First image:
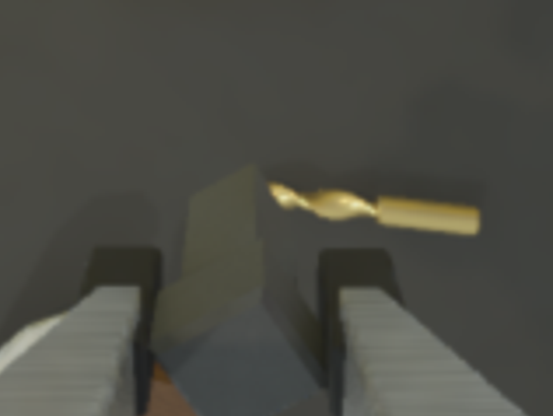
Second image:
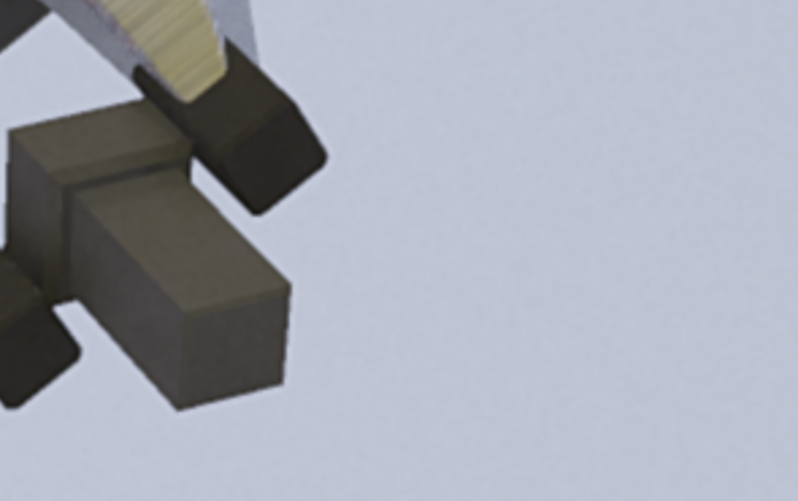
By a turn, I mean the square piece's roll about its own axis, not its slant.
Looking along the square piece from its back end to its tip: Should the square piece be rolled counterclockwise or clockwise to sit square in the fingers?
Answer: Clockwise

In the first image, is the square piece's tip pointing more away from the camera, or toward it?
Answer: Away

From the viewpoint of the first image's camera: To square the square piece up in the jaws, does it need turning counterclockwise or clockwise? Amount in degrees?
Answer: 31° clockwise

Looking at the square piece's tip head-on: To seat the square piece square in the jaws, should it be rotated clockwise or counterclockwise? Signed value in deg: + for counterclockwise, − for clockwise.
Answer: 31
